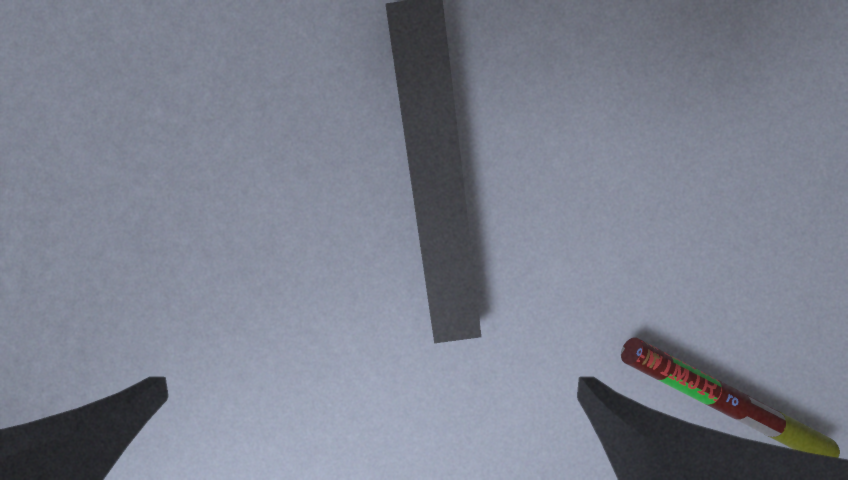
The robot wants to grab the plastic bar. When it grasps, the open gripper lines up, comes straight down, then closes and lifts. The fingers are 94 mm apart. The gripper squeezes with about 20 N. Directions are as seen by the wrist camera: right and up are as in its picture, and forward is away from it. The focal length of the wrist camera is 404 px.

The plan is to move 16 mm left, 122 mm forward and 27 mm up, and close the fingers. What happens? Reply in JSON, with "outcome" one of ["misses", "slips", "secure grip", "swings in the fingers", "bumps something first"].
{"outcome": "bumps something first"}

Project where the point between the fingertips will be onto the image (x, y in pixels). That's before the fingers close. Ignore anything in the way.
(371, 252)

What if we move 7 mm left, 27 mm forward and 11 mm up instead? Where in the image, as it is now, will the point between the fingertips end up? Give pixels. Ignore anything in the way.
(361, 314)

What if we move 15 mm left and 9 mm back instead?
(295, 402)

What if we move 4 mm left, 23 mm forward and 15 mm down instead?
(370, 410)

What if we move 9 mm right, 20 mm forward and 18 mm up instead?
(416, 296)

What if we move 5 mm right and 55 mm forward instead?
(407, 332)

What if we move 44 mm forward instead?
(390, 339)

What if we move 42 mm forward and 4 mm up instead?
(389, 327)
